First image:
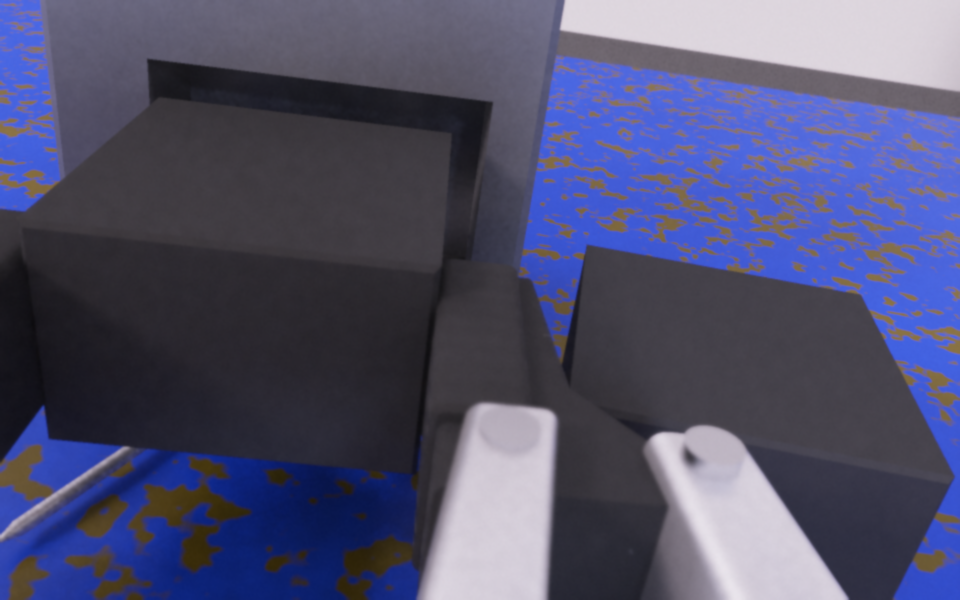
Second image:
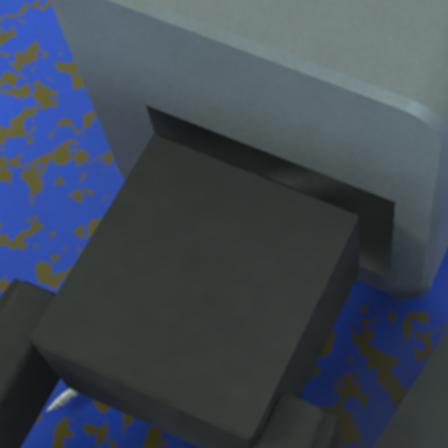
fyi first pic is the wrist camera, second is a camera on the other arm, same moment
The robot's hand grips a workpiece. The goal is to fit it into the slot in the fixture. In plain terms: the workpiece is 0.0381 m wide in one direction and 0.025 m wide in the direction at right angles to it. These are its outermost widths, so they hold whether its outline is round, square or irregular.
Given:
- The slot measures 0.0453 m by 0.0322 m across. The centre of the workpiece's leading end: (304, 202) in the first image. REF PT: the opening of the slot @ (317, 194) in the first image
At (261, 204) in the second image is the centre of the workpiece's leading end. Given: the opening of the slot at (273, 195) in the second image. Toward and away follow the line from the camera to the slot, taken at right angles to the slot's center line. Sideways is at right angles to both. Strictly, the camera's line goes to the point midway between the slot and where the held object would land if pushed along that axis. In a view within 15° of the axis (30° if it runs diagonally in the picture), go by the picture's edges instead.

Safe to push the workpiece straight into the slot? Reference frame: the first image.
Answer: Yes. It's lined up and straight, so push it straight in.
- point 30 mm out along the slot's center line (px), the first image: (274, 296)
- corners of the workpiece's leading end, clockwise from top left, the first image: (165, 101), (446, 135), (429, 291), (173, 263)
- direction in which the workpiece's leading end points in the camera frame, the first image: [0.00, -0.48, 0.88]
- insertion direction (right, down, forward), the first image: [-0.01, -0.48, 0.88]
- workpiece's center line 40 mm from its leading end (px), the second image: (151, 409)
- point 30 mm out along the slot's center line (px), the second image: (195, 345)
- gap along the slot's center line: 2.1 mm
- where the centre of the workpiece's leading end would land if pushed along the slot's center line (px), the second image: (266, 194)
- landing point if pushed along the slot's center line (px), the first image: (307, 196)
